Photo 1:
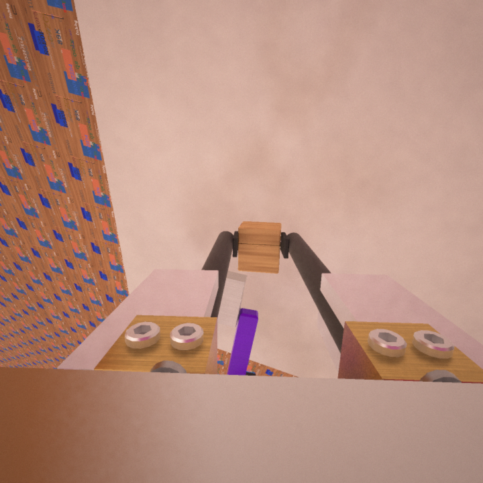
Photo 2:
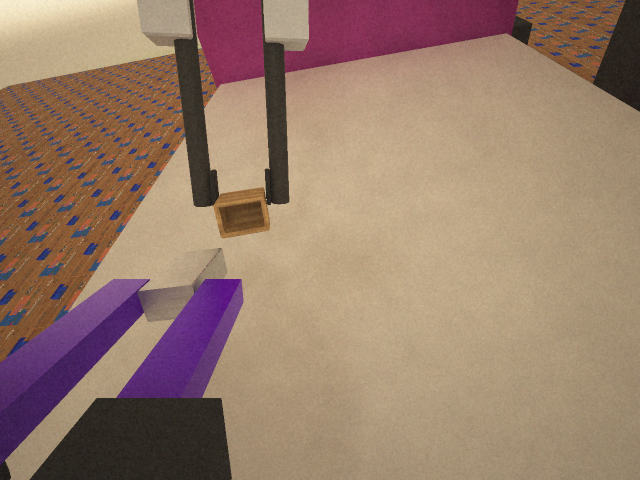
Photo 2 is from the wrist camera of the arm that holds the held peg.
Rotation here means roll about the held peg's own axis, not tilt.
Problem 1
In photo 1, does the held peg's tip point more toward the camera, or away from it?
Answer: toward

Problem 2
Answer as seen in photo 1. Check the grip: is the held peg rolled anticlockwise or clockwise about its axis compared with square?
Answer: clockwise

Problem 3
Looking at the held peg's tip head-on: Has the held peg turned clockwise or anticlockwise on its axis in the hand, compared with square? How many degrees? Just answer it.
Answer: clockwise, 7 degrees
